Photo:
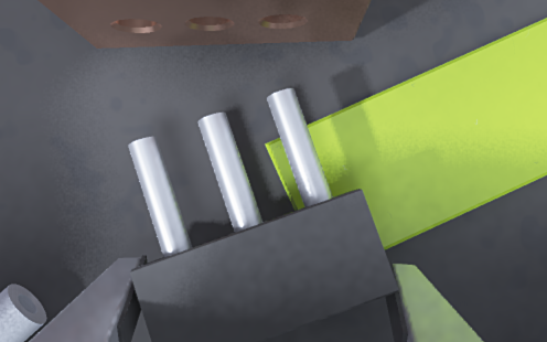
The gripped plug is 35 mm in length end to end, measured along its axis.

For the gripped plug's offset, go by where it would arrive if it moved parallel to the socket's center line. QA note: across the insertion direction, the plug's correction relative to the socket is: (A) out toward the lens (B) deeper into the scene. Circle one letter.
A
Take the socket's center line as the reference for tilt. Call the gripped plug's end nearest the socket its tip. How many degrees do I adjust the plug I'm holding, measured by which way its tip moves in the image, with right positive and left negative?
17°
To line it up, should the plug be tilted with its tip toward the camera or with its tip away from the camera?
Tilt it 3° with its tip toward the camera.
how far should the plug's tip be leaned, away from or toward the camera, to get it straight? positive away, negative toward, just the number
-3°
